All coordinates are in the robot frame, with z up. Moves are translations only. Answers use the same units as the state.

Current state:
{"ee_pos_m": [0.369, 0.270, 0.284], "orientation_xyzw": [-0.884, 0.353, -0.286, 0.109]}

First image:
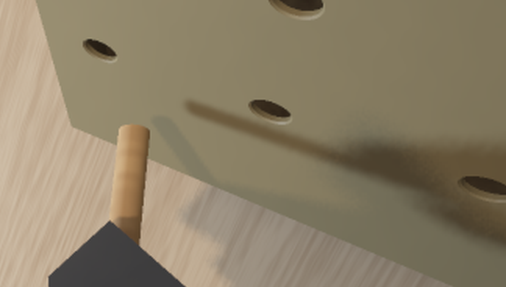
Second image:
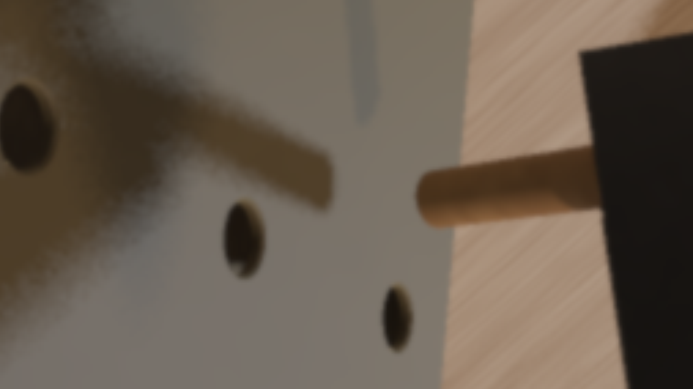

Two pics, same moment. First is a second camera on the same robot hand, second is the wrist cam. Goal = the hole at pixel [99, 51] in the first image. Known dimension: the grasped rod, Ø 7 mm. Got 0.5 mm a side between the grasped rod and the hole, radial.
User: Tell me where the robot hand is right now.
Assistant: [0.369, 0.270, 0.284]
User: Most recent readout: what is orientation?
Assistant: [-0.884, 0.353, -0.286, 0.109]
